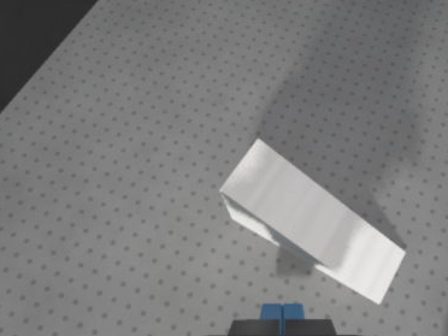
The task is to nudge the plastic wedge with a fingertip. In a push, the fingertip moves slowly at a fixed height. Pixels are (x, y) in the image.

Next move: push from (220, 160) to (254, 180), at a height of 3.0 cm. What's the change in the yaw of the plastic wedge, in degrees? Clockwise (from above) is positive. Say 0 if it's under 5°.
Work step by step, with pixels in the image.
In the image, it goes mostly right.
The center of mass is at (297, 216). Projected to the push's height, it's at (298, 206).
The push's line passes through the center of mass.
Pushing right, through the center of mass, slides it with almost no turn.
Answer: 0
